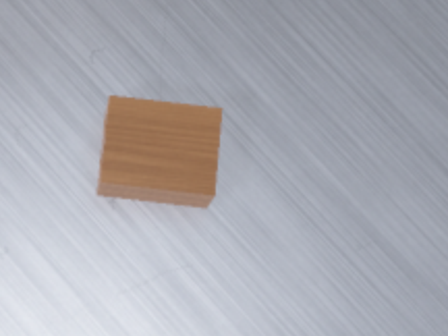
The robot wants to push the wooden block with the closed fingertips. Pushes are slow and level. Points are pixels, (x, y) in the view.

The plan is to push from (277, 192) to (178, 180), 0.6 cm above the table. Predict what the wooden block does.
It slides, and turns clockwise by about 20° (seen from above).
